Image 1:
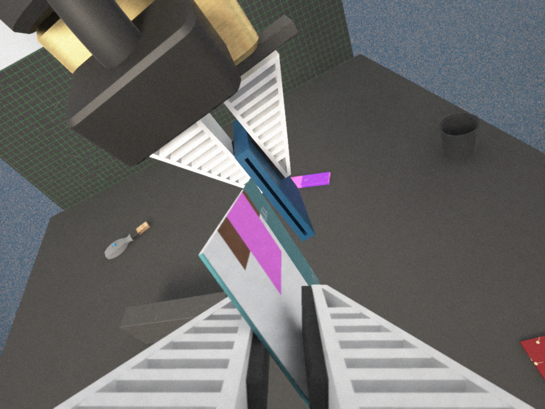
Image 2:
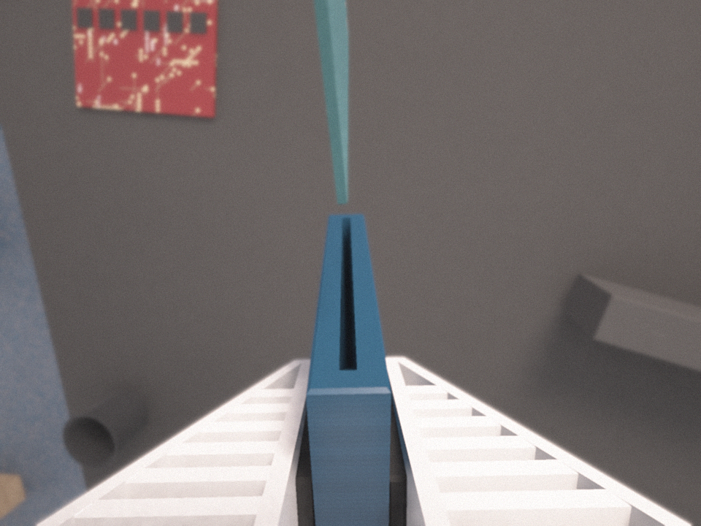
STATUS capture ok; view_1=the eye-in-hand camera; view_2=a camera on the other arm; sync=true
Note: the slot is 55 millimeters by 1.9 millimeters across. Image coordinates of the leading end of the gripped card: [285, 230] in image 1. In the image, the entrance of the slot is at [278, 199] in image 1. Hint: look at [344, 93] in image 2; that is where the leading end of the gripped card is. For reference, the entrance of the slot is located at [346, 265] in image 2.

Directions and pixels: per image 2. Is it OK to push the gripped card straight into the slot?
No. Swing the gripped card's rear end 4 degrees right and 20 degrees to the far side, pivoting on its tip. Then push it straight in.
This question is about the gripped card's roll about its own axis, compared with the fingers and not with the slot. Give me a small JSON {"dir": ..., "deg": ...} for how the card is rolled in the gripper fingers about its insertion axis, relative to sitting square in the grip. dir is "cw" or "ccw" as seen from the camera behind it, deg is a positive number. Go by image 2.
{"dir": "ccw", "deg": 31}
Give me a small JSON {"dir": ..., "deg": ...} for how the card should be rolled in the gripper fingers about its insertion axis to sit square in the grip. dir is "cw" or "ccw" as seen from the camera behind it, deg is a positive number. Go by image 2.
{"dir": "cw", "deg": 31}
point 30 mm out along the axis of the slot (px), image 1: [287, 236]
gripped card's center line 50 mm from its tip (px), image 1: [286, 283]
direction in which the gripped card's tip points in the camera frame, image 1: [0.04, -0.21, 0.98]
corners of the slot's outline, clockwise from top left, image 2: [342, 218], [350, 218], [357, 367], [339, 367]
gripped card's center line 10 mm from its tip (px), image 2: [338, 11]
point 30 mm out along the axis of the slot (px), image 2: [341, 62]
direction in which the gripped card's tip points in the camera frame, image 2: [0.08, 0.74, 0.67]
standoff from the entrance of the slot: 26 mm
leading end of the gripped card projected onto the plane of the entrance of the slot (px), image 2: [349, 266]
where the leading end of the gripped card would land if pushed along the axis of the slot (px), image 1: [277, 199]
